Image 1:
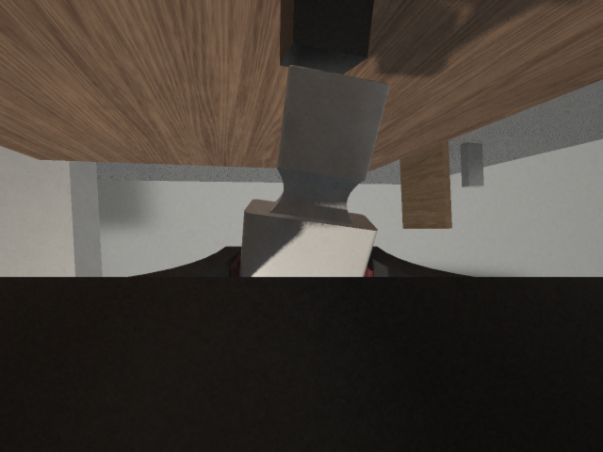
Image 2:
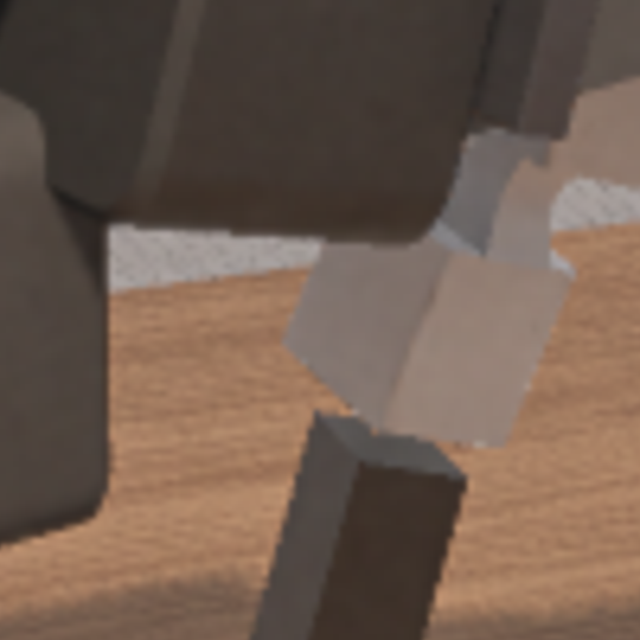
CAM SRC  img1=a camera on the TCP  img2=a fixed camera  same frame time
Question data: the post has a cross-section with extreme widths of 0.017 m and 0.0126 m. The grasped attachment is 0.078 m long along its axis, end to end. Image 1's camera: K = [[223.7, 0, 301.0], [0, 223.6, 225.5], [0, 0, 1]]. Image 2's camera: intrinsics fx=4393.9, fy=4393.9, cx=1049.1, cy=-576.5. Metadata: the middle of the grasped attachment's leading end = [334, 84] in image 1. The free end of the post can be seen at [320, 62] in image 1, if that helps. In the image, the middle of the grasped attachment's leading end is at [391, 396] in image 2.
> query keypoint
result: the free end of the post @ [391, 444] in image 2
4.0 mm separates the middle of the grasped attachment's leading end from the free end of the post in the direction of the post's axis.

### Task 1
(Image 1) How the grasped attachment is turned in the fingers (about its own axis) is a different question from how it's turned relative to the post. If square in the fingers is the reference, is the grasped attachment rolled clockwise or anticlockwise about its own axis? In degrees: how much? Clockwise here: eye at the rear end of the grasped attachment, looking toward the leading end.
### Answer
1 degree clockwise
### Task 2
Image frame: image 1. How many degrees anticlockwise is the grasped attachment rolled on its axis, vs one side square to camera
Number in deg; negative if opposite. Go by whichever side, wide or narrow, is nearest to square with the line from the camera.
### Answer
-7
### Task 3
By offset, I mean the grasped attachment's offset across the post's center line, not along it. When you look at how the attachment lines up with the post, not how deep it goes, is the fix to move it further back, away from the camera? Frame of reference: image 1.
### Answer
No
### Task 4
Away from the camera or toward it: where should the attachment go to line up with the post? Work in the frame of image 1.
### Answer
Toward it
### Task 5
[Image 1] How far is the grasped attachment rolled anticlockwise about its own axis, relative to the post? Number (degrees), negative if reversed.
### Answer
16
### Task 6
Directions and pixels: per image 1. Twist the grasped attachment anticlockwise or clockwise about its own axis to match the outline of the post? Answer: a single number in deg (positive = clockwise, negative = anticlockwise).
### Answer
16
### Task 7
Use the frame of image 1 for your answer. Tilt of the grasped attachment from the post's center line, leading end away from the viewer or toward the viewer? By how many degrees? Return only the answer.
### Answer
3 degrees toward
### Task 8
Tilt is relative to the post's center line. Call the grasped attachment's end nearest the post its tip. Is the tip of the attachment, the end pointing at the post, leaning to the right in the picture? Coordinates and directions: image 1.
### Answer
Yes
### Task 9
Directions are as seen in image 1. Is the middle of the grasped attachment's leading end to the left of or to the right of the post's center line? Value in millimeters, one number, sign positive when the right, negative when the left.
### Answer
4
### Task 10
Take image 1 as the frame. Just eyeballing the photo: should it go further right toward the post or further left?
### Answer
It should go further left.
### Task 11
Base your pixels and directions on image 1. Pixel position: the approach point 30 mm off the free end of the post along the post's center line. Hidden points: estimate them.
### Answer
[313, 190]
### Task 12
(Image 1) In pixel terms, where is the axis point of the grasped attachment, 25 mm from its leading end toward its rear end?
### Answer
[316, 184]
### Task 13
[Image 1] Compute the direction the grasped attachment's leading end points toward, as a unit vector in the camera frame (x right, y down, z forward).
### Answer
[0.15, -0.93, -0.35]
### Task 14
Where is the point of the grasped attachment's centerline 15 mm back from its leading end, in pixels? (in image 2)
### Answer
[443, 269]
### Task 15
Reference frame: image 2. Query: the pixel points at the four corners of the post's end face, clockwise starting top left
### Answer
[314, 410], [421, 427], [469, 478], [358, 461]
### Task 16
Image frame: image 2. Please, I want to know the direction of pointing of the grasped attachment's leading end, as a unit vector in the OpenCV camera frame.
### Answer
[-0.38, 0.92, 0.04]
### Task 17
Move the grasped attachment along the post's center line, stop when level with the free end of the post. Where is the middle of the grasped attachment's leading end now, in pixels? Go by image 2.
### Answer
[381, 432]
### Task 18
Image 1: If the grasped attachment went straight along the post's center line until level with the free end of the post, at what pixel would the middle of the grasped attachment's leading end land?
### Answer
[335, 64]
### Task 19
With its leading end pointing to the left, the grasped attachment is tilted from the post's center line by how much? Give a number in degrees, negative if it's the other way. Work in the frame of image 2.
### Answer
6
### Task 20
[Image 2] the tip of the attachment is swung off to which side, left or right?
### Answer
left
